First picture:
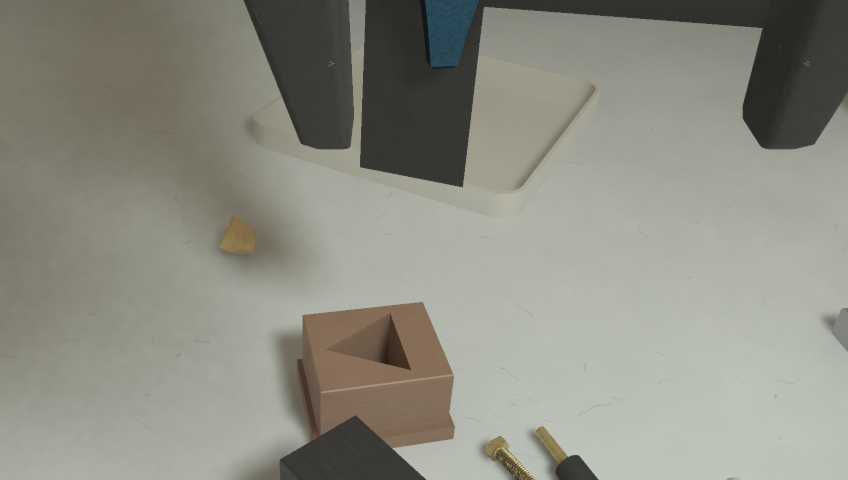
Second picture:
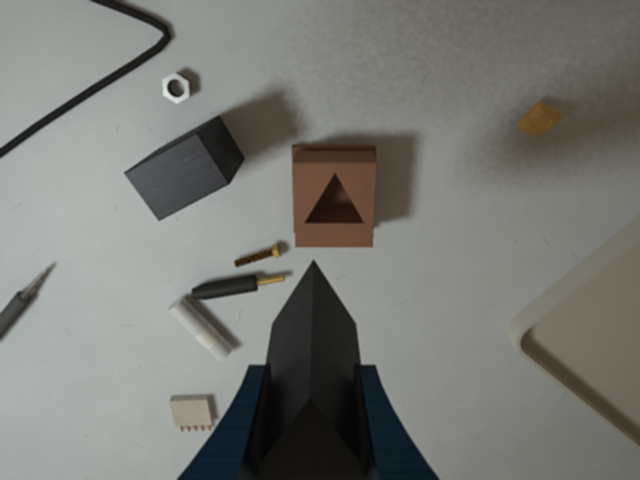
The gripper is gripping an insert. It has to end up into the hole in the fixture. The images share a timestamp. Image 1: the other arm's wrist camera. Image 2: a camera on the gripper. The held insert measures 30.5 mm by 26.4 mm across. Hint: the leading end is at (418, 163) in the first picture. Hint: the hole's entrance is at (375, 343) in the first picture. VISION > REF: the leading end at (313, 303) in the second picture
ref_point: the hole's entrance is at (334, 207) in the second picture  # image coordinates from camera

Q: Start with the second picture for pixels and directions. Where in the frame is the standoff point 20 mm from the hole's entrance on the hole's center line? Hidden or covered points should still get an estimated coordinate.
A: (335, 222)
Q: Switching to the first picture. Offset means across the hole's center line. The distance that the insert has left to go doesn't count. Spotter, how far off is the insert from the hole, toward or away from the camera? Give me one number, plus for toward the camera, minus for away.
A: +7.0 mm
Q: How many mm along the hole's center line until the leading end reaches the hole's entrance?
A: 76.5 mm
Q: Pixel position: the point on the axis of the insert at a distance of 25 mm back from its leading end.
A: (425, 83)
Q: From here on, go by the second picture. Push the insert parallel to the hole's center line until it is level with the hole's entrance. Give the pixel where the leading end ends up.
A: (315, 220)
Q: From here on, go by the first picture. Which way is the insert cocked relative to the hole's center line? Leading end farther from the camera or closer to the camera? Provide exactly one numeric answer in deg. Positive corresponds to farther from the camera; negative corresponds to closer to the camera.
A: 0
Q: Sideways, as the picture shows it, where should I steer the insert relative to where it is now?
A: Further left
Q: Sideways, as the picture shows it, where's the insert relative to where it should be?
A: Too far right
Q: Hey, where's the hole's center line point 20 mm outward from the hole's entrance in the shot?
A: (378, 298)
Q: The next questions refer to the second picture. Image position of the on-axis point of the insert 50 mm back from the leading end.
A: (311, 411)
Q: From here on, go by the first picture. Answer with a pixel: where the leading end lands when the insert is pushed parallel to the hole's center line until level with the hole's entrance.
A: (403, 358)
